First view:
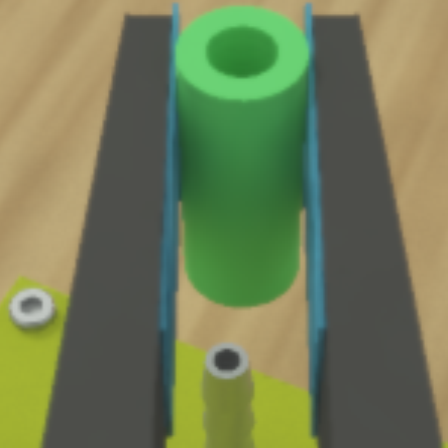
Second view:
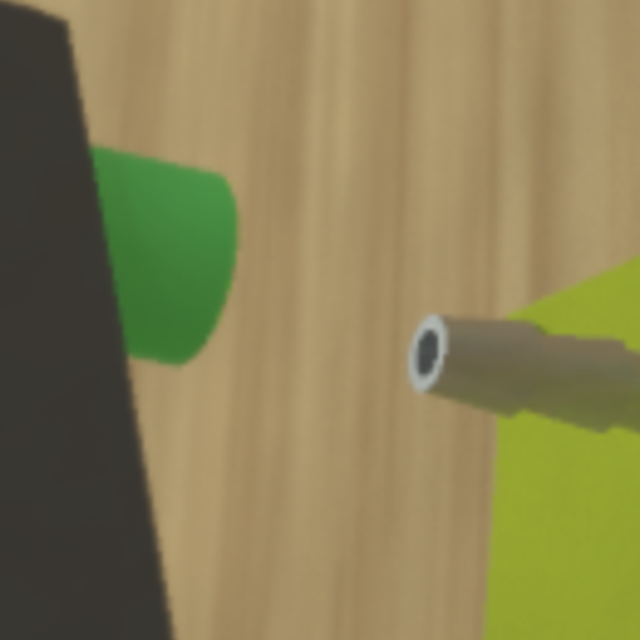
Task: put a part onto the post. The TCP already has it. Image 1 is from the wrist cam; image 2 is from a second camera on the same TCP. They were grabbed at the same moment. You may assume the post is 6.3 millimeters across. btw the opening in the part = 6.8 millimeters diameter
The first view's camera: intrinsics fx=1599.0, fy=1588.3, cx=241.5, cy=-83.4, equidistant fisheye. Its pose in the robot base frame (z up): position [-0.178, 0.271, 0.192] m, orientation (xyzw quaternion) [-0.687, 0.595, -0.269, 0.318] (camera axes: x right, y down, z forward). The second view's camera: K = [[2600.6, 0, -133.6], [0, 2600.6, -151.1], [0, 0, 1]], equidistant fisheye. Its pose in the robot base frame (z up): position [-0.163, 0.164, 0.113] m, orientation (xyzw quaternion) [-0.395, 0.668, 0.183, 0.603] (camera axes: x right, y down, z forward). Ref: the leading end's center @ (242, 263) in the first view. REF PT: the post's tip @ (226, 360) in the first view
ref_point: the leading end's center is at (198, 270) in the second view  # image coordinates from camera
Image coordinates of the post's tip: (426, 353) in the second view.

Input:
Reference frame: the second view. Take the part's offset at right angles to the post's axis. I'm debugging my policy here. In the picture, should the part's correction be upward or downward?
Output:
Downward
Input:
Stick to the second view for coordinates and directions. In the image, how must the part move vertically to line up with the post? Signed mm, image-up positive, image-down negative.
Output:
-2 mm
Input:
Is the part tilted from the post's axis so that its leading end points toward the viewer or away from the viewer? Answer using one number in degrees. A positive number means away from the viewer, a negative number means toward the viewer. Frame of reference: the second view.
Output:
0.1
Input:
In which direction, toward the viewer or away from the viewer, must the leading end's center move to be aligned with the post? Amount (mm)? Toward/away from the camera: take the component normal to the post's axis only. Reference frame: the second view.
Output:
0 mm
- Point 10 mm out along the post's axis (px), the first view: (225, 310)
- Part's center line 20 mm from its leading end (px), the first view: (242, 139)
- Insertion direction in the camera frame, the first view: [0.01, 0.76, 0.65]
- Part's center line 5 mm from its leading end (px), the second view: (123, 254)
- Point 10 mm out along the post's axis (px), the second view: (286, 326)
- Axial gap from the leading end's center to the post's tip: 17 mm
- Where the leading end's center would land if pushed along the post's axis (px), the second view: (436, 316)
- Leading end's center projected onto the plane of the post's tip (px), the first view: (243, 349)
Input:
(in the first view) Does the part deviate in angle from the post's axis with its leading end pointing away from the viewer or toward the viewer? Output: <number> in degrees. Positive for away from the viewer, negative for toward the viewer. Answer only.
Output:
-0.3
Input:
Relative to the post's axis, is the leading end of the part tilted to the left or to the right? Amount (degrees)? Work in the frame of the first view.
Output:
Left, 0.5 degrees
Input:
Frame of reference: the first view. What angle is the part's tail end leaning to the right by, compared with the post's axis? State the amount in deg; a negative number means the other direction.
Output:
0.5
